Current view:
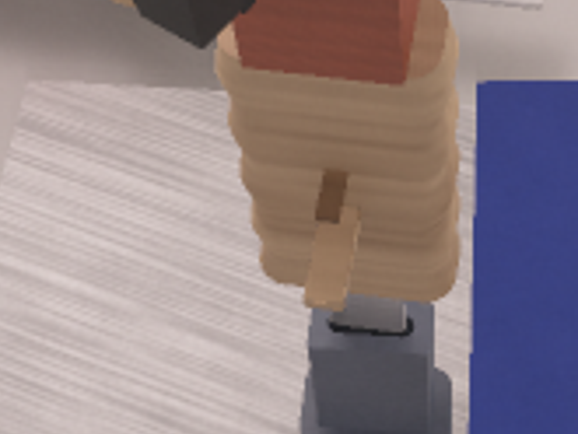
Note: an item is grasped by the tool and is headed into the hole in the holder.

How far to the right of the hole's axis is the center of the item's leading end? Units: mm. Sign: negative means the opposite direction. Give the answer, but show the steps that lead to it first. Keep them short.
Lower end at (369, 323), hole at (370, 324)
Gap along the axis ≈ 0.2 mm
Pushed straight in, it lands at (369, 324)
Its miss has a component of 1.4 px to the left
Scale that way ≈ 9.37 px/mm
Offset = 1.4 / 9.37 = 0.1 mm
Answer: -0.1
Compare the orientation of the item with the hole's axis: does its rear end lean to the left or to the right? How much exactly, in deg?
1 degree left
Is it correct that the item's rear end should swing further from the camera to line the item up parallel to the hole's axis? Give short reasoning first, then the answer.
If it were straight, the item would be seen about 29° from end-on
It's seen about 23° from end-on
Its rear end leans 29 - 23 = 6° nearer to the camera, so its lower end points further from the camera
Answer: yes
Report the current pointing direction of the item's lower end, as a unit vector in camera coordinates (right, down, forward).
[0.02, 0.57, 0.82]
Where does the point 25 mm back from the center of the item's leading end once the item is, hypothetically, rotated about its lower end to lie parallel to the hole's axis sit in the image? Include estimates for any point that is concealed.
(360, 196)
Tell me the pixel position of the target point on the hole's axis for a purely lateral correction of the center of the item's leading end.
(370, 323)
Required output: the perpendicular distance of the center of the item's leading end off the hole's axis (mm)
0.2
